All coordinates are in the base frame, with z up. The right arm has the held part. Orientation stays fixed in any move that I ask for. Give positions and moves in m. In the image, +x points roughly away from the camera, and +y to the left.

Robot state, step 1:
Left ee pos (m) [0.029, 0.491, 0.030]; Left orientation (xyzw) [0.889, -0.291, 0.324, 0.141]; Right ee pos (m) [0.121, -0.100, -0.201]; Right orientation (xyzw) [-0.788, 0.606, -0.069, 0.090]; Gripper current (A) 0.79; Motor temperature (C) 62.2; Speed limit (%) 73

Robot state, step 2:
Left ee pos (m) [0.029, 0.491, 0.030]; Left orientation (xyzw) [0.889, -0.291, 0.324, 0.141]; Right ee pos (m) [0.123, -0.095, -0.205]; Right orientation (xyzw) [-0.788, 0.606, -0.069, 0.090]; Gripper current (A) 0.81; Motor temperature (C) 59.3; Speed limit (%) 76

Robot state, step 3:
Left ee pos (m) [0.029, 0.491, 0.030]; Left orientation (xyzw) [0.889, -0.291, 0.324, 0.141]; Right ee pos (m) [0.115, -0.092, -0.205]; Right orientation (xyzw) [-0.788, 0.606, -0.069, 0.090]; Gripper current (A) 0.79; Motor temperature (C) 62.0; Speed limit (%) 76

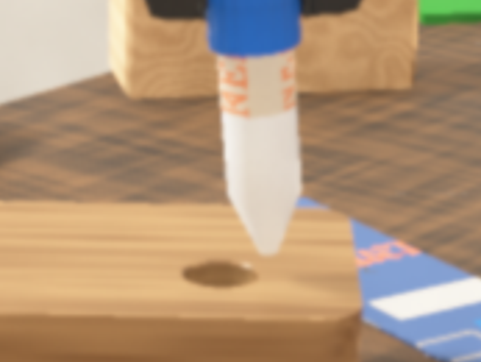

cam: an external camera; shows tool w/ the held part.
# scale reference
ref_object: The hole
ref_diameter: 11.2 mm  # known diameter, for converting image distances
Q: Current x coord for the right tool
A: 0.115 m
